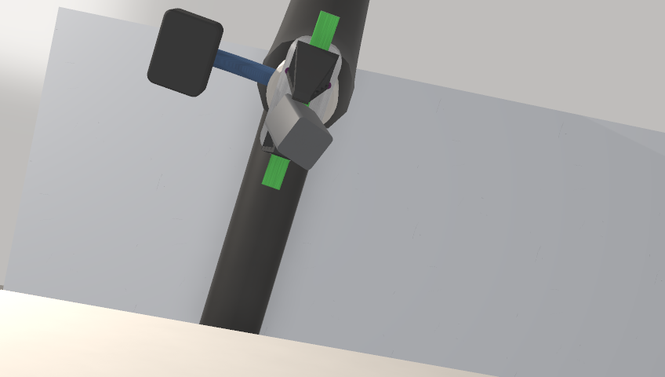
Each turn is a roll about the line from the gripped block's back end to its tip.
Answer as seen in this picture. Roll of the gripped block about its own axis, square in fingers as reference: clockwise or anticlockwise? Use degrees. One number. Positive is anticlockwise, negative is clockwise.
-18

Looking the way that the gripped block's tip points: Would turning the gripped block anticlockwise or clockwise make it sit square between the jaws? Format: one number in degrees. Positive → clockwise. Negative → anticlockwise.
18

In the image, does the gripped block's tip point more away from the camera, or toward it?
Toward
